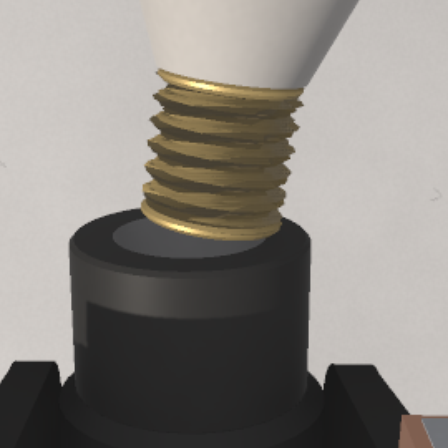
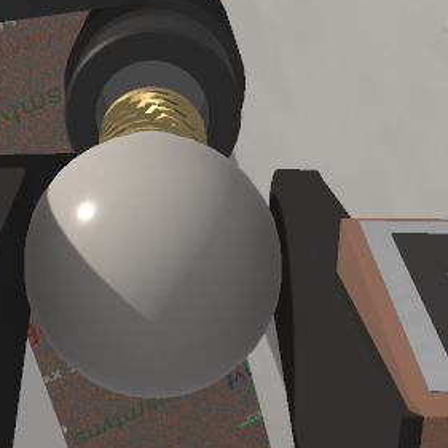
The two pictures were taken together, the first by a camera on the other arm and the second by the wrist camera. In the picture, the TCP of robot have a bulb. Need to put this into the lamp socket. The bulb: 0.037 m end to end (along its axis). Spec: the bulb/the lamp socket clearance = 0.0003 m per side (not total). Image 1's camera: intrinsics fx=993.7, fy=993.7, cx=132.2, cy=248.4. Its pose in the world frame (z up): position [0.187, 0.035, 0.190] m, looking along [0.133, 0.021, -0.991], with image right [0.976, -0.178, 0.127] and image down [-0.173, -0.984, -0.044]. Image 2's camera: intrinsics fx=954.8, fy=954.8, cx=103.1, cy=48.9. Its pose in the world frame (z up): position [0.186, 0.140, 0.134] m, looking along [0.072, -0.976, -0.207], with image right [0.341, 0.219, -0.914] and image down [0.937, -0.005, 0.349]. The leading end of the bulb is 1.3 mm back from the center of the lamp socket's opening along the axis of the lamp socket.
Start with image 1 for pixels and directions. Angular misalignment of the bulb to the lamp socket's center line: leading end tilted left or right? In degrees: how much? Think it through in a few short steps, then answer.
Leading end at (209, 219)
10 mm back along its center line: (227, 99)
If it were straight, that would be at (209, 98)
The difference has a component of 18.4 px right
At about 12.69 px/mm, that's 18.4 / 12.69 = 1.4 mm
Its back end leans asin(1.4 / 10) = 8° that way, so its leading end points left
Answer: Left, 8 degrees

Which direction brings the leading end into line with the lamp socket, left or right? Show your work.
Leading end at (209, 219), lamp socket at (189, 234)
Gap along the axis ≈ 1.3 mm
Pushed straight in, it lands at (209, 234)
Its miss has a component of 20.5 px right
Scale that way ≈ 12.12 px/mm
Offset = 20.5 / 12.12 = 1.7 mm
Answer: Left
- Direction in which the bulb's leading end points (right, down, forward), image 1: [-0.12, 0.94, 0.31]
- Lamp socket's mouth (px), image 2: (152, 115)
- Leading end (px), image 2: (152, 133)
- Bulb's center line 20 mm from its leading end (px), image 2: (152, 227)
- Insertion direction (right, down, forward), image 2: [0.07, -0.21, 0.98]
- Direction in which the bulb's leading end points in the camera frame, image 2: [0.05, -0.35, 0.94]
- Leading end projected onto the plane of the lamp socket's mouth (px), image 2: (152, 130)

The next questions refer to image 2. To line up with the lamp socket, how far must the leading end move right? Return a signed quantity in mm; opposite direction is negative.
-0.2

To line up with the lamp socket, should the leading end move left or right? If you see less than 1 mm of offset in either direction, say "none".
none

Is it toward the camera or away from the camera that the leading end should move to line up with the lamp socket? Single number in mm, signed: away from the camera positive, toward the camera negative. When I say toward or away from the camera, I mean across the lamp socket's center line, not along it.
-1.7
